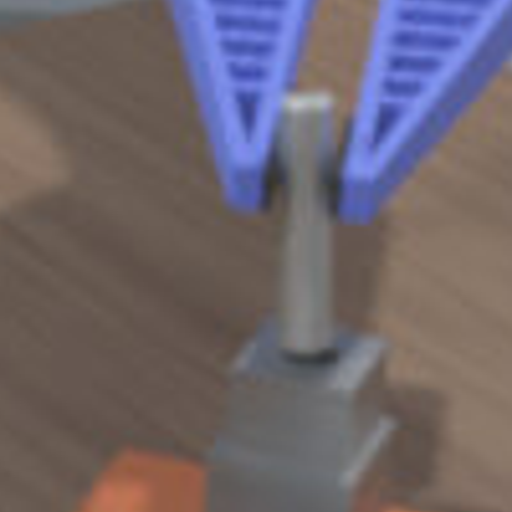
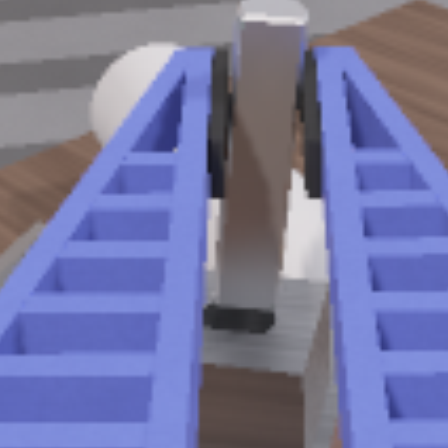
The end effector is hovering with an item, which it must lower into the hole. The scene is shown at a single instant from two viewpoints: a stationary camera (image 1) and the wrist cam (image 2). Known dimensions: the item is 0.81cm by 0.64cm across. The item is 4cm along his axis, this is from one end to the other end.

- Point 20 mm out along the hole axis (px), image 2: (235, 168)
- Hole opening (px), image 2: (238, 317)
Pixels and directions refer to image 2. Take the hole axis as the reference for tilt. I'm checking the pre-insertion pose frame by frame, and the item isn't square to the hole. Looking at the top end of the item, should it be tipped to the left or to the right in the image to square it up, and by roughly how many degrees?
To the left, about 5°
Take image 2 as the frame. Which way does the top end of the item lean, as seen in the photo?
Right
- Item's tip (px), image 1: (305, 344)
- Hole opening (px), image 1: (310, 353)
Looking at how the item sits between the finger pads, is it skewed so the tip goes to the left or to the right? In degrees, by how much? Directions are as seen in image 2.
5° left
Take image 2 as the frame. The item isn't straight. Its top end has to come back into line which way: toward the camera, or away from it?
away
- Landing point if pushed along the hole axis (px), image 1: (304, 355)
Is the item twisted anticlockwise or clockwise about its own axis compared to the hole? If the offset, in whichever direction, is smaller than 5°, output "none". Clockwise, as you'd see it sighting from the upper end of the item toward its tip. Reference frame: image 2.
Anticlockwise
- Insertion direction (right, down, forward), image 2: [0.02, 0.96, 0.28]
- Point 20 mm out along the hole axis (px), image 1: (322, 237)
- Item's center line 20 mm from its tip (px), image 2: (258, 159)
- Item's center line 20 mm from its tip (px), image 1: (305, 222)
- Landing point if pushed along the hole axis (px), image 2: (245, 312)
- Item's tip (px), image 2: (245, 298)
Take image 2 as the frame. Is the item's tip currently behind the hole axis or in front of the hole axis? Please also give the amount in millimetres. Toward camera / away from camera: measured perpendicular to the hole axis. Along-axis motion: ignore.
1 mm behind
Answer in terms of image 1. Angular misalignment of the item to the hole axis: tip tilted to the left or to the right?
Right
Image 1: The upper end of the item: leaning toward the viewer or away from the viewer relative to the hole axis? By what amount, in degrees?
6° away
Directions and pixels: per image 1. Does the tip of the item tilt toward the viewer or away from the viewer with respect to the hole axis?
Toward
